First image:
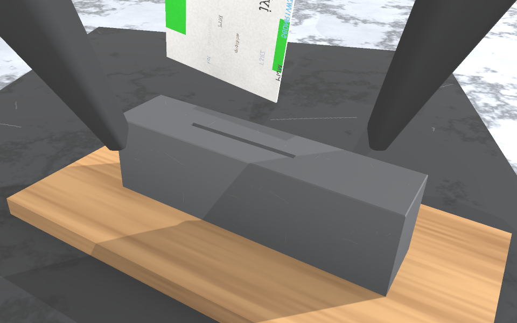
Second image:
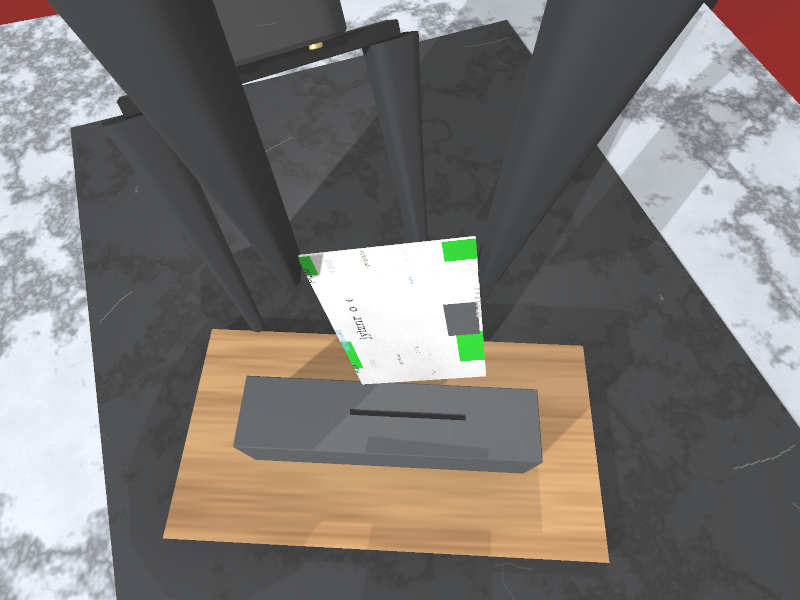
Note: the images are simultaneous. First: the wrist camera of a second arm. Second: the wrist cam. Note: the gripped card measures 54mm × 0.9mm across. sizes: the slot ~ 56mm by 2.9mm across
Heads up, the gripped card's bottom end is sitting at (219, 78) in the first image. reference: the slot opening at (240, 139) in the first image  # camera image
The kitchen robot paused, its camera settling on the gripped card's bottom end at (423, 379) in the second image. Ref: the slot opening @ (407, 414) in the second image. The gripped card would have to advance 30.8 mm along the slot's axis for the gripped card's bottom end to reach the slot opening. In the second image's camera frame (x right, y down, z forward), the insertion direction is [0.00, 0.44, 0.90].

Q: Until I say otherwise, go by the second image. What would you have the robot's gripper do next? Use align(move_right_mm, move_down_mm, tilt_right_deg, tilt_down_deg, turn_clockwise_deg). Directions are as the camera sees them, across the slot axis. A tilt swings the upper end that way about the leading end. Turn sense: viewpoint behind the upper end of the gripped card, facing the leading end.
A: align(-6.3, 8.0, 10, 10, 3)
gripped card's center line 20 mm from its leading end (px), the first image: (222, 36)
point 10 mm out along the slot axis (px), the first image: (241, 119)
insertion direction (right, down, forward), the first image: [-0.04, 0.86, 0.51]
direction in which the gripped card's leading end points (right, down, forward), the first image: [-0.11, 0.71, 0.70]
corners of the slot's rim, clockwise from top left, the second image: (350, 408), (465, 414), (466, 420), (349, 414)
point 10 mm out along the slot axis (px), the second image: (408, 409)
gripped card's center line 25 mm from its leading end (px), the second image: (414, 350)
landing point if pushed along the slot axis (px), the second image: (420, 398)
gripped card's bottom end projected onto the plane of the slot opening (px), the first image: (219, 143)
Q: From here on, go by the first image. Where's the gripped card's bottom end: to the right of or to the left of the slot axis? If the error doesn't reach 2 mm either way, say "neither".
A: left
